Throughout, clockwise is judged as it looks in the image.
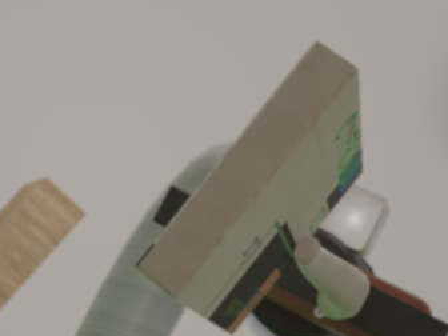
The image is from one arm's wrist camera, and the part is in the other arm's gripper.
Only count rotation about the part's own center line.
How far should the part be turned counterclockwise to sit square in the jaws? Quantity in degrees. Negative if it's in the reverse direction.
11
